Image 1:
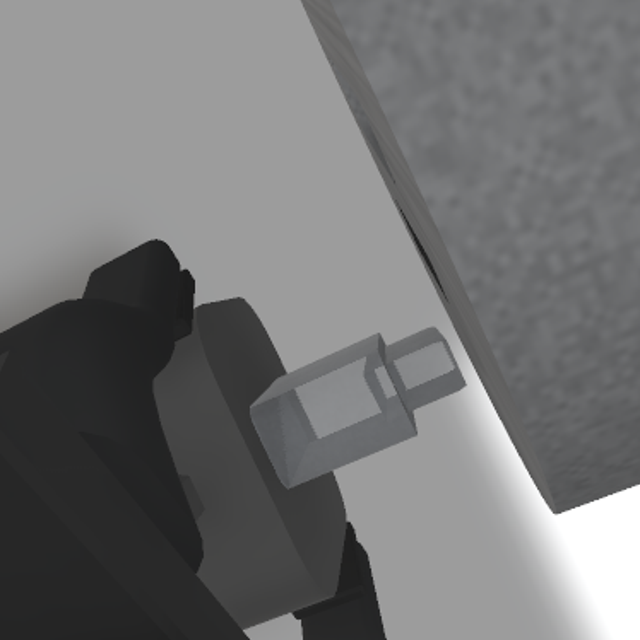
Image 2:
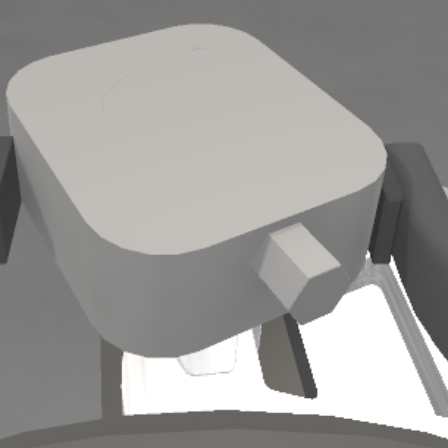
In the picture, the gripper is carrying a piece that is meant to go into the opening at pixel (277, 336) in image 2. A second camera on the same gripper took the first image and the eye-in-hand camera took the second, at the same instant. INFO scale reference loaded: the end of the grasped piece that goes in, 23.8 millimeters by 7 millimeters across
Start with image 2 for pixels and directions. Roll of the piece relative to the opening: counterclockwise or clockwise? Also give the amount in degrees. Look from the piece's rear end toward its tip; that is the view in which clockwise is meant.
23° counterclockwise
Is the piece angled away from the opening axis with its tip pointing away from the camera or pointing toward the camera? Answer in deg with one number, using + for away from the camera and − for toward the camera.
+1
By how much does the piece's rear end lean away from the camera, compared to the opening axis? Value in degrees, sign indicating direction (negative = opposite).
-1
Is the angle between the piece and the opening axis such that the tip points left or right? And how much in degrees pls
1° left
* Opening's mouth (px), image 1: (421, 250)
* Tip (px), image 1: (450, 354)
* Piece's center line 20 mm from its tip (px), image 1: (315, 412)
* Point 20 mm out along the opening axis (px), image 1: (278, 318)
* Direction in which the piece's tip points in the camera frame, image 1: [0.88, -0.41, -0.24]
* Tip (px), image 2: (178, 327)
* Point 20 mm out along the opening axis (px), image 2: (287, 246)
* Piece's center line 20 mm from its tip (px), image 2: (182, 236)
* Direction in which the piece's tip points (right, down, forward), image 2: [-0.01, 0.84, 0.55]
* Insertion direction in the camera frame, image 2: [0.00, 0.85, 0.53]
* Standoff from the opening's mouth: 2 mm
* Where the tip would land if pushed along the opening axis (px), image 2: (178, 336)
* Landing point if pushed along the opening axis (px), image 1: (465, 347)
